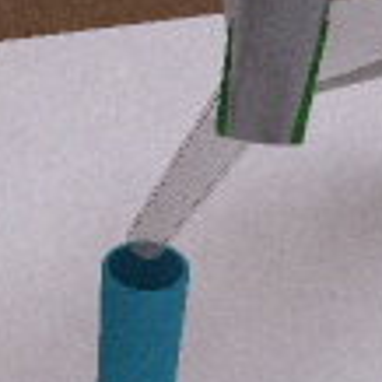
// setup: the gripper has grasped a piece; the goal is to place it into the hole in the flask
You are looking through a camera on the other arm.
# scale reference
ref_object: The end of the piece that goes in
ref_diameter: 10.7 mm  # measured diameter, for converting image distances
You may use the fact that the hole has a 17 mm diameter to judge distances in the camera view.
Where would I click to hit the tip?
(144, 241)
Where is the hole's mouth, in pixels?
(145, 266)
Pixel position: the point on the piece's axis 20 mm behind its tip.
(185, 184)
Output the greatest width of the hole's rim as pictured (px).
76
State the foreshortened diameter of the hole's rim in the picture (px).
47
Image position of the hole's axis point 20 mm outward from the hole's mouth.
(151, 193)
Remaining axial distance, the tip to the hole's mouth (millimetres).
12 mm
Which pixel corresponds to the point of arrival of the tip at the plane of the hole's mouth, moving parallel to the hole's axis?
(141, 284)
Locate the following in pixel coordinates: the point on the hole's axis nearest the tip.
(148, 223)
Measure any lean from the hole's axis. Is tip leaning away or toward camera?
away
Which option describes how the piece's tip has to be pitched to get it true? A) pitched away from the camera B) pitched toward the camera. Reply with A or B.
B
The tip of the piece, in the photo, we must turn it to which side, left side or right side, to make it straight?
right
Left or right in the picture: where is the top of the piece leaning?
Right
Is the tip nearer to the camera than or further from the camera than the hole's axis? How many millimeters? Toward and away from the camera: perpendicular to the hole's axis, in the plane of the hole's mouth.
6 mm nearer
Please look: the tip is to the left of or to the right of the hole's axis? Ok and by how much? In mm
1 mm left
